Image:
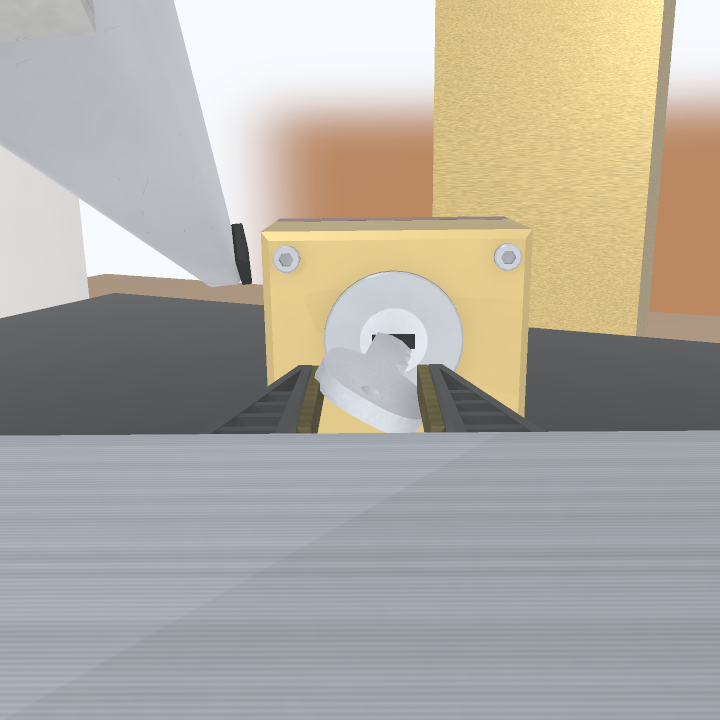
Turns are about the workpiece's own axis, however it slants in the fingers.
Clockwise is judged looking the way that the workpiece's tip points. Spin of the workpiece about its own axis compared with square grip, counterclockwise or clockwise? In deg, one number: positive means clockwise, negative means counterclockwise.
28

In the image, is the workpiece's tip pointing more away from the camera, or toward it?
away
